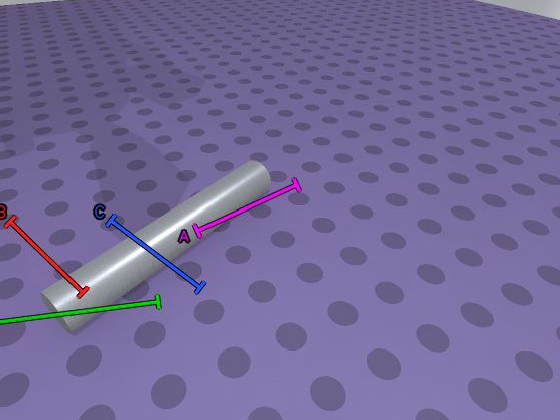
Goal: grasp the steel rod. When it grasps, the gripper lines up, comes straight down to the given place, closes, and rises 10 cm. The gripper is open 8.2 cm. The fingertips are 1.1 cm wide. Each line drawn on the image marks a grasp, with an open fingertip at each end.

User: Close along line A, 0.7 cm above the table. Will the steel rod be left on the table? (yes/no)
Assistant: yes
